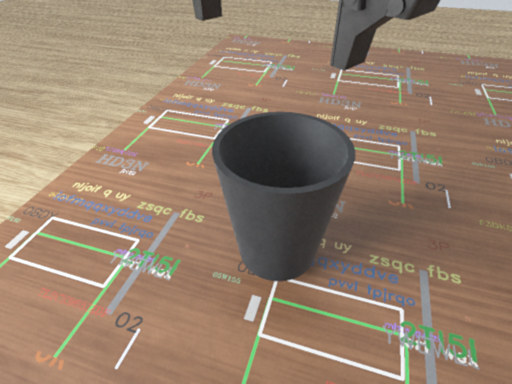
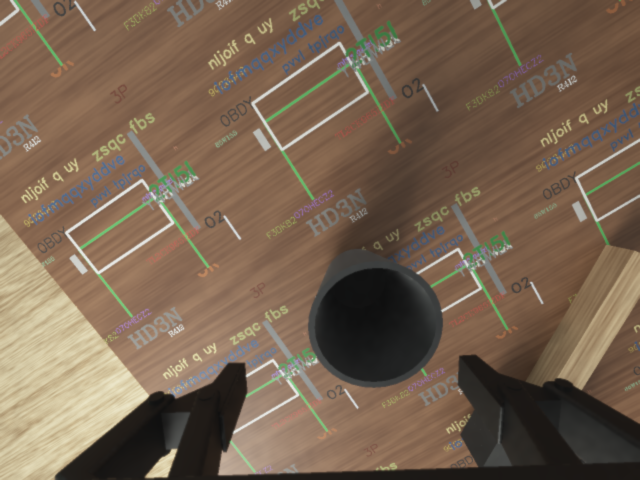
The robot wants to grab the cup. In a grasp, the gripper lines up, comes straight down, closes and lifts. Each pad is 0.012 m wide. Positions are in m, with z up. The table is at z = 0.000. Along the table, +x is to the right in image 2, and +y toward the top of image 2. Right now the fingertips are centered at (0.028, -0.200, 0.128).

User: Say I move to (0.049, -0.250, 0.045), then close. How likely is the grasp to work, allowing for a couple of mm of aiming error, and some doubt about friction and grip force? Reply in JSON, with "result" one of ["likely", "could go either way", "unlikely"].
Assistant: {"result": "unlikely"}

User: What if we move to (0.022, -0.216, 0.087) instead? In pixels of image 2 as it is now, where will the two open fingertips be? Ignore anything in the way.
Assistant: (254, 357) and (409, 352)

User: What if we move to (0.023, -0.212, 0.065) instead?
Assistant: (263, 330) and (400, 326)

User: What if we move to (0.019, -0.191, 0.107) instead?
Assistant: (237, 329) and (418, 323)

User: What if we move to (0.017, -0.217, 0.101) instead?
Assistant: (238, 375) and (407, 369)

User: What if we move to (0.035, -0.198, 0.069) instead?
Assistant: (283, 310) and (425, 305)

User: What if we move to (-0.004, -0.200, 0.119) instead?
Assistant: (170, 364) and (367, 357)
